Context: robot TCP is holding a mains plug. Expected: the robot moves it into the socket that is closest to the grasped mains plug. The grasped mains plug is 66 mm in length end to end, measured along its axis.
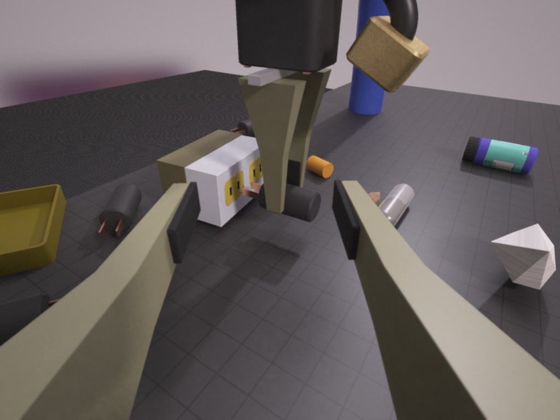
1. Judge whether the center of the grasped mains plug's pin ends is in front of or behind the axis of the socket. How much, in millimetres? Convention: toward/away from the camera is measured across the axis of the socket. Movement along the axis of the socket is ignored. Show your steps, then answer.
Tip at (246, 188), socket at (234, 188)
Gap along the axis ≈ 10.7 mm
Pushed straight in, it lands at (236, 185)
Its miss has a component of 0.9 px away from the viewer
Scale that way ≈ 0.56 px/mm
Offset = 0.9 / 0.56 = 1.6 mm
Final answer: Behind, 1.6 mm
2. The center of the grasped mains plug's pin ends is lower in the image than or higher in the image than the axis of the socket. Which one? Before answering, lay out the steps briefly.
Tip at (246, 188), socket at (234, 188)
Gap along the axis ≈ 10.7 mm
Pushed straight in, it lands at (236, 185)
Its miss has a component of 3.1 px toward the top of the picture
Scale that way ≈ 1.12 px/mm
Offset = 3.1 / 1.12 = 2.8 mm
Final answer: Higher
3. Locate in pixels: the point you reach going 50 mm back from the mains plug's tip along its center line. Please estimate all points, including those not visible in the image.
(298, 202)
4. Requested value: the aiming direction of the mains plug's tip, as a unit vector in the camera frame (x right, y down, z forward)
[-0.89, -0.26, 0.38]
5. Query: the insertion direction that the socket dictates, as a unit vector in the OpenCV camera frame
[-0.90, -0.24, 0.36]
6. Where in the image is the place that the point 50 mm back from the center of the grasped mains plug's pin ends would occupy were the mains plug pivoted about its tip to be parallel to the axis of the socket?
(298, 201)
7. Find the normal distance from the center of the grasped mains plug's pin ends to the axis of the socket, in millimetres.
3.2 mm
